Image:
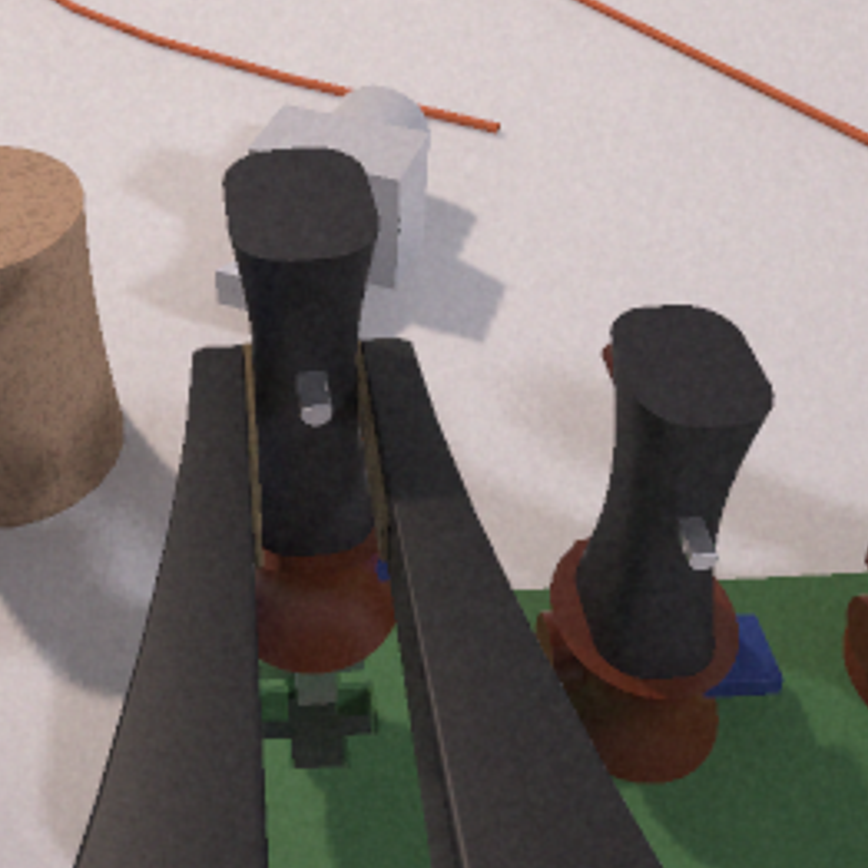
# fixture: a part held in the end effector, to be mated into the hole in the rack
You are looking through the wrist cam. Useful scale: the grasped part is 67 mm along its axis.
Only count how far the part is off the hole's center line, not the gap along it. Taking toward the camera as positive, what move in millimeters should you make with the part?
1.2 mm
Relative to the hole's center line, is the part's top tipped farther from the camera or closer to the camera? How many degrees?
0°
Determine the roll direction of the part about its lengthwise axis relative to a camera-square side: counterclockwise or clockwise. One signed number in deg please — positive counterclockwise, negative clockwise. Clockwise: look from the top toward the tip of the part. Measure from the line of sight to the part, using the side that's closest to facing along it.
6
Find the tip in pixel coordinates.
(310, 659)
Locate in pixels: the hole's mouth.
(314, 710)
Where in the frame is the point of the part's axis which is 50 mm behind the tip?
(302, 342)
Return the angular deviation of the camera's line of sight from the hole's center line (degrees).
35°
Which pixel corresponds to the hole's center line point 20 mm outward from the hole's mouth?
(313, 602)
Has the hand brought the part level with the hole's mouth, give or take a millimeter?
no
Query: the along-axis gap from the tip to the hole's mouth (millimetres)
8.0 mm
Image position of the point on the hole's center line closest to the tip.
(314, 669)
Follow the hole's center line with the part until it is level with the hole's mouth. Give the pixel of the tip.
(311, 701)
